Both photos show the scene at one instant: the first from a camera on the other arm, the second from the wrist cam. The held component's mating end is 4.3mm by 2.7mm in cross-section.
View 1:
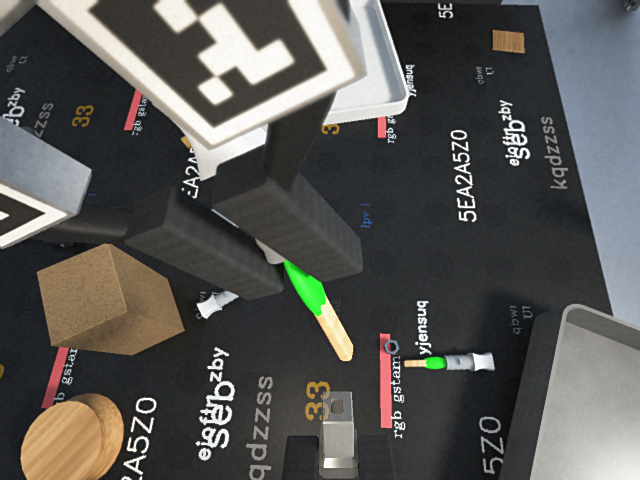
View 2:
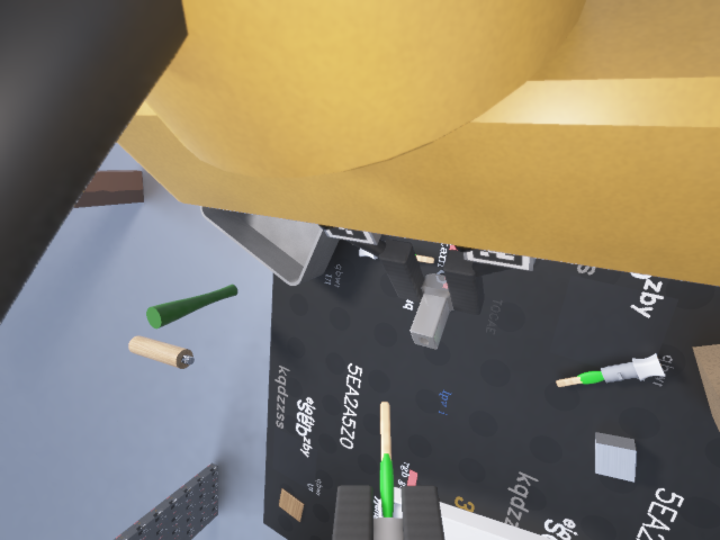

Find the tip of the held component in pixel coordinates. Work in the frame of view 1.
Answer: (348,354)

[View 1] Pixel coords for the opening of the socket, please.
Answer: (337,405)

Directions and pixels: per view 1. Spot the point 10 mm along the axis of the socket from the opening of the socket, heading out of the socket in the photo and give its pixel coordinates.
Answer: (336,379)

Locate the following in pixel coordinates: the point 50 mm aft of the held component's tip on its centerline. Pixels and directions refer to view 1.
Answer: (230,145)

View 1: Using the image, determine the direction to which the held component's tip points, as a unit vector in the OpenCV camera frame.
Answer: [0.42, 0.82, 0.39]

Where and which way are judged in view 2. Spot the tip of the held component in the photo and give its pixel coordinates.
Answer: (385,403)

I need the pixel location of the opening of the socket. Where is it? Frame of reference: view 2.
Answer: (423,340)

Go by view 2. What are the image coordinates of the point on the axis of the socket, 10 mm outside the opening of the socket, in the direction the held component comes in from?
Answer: (413,368)

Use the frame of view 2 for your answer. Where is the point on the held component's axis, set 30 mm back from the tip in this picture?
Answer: (388,523)

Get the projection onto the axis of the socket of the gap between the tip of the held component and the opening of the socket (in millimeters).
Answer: 25.0 mm

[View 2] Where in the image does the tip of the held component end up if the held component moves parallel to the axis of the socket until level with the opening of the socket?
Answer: (412,330)

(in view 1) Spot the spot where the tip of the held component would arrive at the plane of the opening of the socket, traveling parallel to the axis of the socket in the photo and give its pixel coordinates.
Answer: (348,427)

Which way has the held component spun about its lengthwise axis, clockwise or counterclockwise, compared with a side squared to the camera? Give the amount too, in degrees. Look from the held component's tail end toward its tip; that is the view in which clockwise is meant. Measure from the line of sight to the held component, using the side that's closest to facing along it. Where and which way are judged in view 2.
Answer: Unclear from this view: probably between 9° clockwise and 26° counterclockwise. I'd look again from closer, or from another side.

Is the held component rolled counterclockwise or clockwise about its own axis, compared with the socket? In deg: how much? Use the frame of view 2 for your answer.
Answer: clockwise, 12°

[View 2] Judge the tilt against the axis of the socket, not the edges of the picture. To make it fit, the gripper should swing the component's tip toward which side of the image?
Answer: Right

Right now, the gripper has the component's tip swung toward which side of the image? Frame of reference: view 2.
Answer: Left

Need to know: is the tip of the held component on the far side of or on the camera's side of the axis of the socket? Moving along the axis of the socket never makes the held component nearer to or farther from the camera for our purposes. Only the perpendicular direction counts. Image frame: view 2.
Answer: camera's side

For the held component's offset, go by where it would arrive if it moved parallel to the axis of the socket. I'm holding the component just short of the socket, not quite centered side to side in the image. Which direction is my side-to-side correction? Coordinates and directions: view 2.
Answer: Rightward.

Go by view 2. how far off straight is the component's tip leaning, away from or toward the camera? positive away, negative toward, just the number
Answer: +5°

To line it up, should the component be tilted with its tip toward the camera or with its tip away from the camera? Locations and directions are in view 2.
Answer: Tilt it 5° with its tip toward the camera.

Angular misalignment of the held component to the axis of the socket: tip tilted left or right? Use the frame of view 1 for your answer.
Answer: right

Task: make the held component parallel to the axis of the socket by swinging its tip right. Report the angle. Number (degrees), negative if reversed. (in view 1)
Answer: -23
